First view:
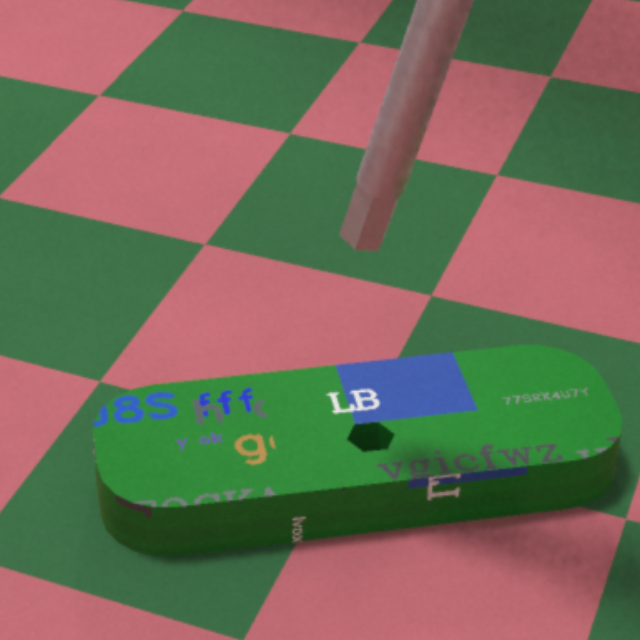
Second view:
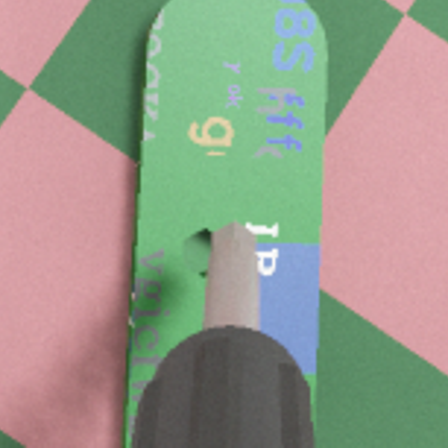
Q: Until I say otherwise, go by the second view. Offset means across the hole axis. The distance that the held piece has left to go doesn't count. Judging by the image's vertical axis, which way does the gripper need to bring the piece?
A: Down
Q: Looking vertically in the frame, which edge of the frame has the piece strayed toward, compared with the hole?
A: The top edge
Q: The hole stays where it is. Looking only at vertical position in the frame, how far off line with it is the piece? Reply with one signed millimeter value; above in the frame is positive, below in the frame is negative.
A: +2.7 mm
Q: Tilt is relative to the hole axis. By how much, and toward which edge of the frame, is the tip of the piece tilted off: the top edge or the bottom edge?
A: 12° toward the top edge
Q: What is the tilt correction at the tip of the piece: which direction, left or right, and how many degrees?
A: Left, 7°
